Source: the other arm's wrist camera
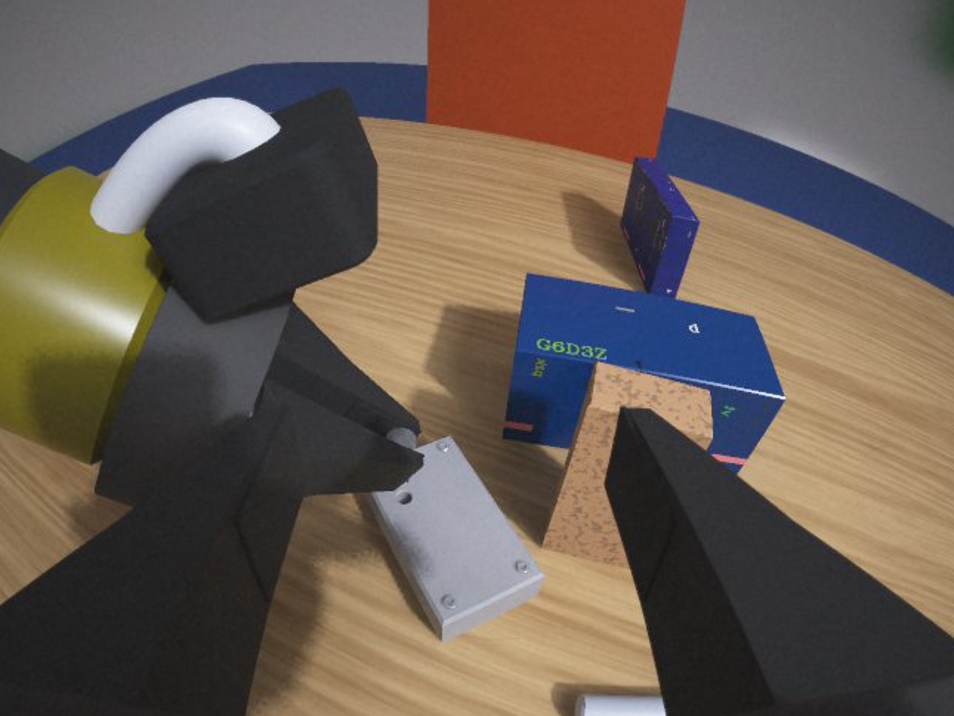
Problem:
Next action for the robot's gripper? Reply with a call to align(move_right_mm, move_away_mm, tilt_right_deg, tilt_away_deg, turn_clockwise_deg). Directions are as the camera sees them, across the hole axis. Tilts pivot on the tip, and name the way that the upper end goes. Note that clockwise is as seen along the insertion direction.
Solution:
align(-0.3, -1.9, 0, 0, 0)
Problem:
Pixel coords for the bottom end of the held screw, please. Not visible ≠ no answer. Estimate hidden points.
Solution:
(403, 480)
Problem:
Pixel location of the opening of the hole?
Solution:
(404, 497)
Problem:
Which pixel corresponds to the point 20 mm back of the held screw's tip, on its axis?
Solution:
(400, 442)
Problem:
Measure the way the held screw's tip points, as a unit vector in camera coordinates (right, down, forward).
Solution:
[-0.03, 0.66, 0.75]
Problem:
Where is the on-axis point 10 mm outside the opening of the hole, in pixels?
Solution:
(402, 480)
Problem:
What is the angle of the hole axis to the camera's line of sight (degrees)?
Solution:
33.7 degrees
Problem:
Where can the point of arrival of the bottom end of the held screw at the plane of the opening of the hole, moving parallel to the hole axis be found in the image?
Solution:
(404, 492)
